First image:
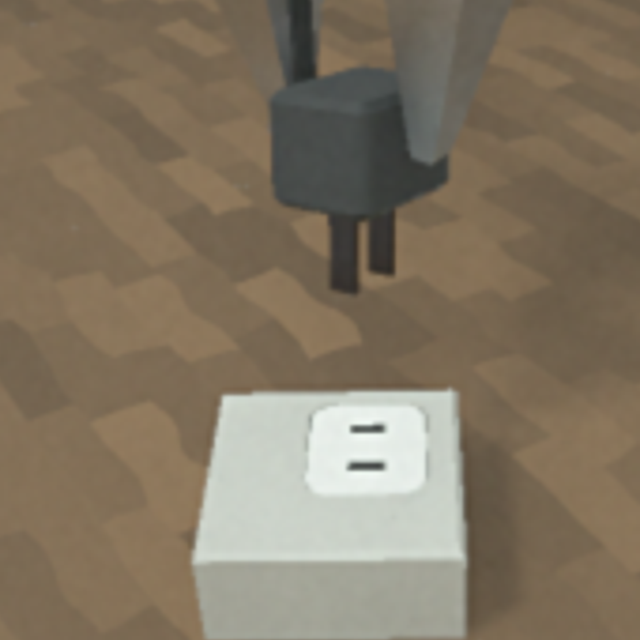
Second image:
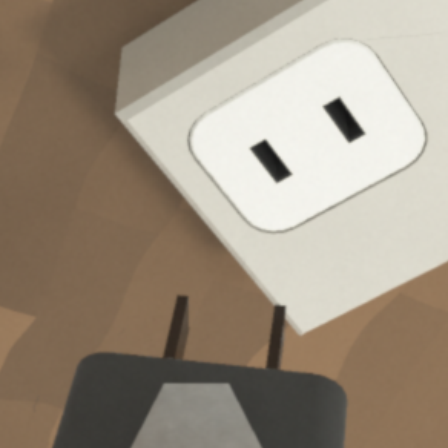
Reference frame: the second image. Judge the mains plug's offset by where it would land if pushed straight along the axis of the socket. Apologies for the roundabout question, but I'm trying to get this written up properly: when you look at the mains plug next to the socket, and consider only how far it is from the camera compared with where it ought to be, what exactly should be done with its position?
Move it closer to the camera
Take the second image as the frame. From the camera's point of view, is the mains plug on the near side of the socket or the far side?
The far side.
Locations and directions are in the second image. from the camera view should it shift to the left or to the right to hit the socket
to the right
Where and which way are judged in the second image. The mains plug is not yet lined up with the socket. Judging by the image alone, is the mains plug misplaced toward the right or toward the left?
Toward the left
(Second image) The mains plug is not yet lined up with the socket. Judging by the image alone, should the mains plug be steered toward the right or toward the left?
Toward the right
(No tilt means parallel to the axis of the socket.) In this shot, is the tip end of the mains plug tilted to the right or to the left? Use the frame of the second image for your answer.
It's tilted to the right.
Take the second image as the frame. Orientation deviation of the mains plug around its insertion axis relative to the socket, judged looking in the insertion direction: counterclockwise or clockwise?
clockwise
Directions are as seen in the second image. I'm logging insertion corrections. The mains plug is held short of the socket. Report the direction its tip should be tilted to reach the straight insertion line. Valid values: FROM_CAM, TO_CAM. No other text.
FROM_CAM
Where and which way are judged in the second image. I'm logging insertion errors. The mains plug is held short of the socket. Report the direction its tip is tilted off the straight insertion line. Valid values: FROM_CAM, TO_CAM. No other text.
TO_CAM
